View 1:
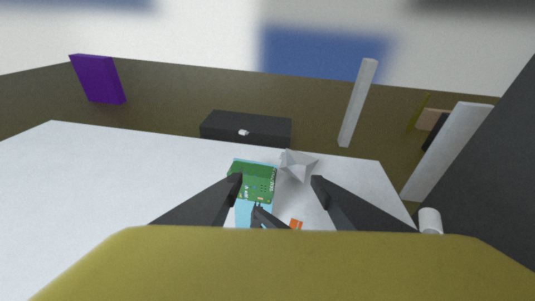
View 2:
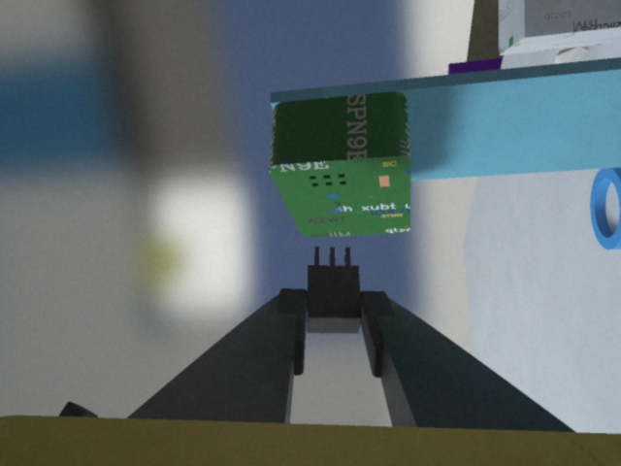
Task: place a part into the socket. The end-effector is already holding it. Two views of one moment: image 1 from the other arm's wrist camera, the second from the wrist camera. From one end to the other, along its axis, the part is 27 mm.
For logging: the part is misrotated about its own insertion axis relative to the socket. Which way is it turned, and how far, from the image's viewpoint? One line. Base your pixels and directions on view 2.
clockwise 10.9 degrees

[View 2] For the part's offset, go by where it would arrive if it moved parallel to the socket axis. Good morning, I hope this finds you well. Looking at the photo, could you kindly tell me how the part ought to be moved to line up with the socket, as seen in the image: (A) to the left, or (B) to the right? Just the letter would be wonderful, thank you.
A

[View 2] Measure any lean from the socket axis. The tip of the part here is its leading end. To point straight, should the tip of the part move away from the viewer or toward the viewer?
toward

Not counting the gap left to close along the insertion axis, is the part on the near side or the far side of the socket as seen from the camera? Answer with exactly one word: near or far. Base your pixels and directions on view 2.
far

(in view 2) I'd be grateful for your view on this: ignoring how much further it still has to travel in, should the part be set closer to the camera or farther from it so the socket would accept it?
closer
